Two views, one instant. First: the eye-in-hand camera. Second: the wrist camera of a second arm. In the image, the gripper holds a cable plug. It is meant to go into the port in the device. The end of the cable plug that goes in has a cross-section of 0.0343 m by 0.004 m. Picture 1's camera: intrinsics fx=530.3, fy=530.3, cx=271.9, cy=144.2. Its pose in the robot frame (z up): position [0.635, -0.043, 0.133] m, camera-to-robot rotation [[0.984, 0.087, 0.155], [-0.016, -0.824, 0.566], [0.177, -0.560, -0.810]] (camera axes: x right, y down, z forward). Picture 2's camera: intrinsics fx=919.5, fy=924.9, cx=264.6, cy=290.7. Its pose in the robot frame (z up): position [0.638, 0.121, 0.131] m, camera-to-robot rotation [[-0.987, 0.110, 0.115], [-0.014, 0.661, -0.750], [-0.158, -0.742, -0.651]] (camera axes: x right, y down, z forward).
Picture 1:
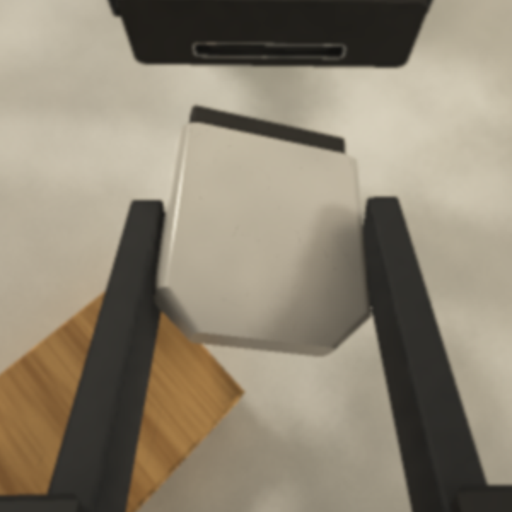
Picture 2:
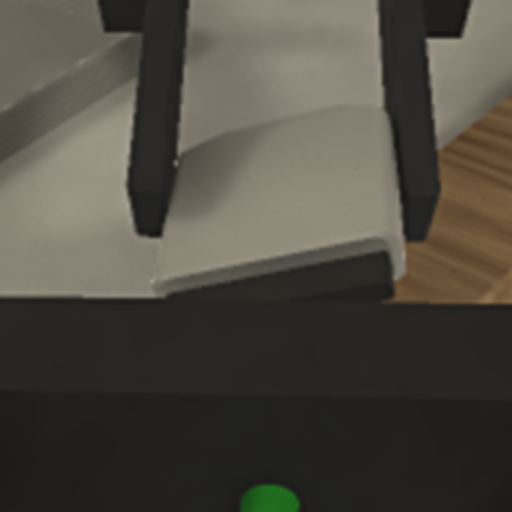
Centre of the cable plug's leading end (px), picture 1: [269, 126]
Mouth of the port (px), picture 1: [269, 50]
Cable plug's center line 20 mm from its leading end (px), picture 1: [267, 208]
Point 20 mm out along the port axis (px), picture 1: [269, 124]
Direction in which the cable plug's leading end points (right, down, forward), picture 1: [0.02, -0.81, 0.59]
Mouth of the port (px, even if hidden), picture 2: [272, 404]
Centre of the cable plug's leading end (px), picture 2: [274, 311]
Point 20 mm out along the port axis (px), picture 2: [275, 306]
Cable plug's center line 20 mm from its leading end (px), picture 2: [280, 223]
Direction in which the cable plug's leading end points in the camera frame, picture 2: [-0.05, 0.68, -0.73]
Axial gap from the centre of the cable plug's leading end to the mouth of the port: 20.0 mm
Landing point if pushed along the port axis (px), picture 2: [271, 409]
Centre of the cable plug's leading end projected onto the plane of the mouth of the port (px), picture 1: [269, 53]
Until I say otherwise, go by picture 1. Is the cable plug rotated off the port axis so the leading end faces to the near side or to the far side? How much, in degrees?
Far side, 7 deg
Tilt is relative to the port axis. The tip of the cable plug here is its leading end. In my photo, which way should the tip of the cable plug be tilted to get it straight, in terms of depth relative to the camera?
Toward the camera
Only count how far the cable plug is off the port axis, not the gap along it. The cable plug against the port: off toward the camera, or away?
away
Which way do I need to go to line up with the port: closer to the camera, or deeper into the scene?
Closer to the camera.
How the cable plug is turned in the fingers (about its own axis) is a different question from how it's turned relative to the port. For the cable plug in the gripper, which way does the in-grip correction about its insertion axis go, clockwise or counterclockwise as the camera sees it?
counterclockwise
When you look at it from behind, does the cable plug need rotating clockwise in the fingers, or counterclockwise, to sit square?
counterclockwise
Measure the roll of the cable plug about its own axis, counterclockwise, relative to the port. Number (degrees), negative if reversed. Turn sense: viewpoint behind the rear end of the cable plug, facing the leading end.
-17
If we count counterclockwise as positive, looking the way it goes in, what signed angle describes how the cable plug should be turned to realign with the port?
17°
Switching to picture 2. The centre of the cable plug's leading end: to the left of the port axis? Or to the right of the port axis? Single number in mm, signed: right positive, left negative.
-0.1
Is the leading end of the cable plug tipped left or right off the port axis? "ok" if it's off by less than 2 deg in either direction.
ok
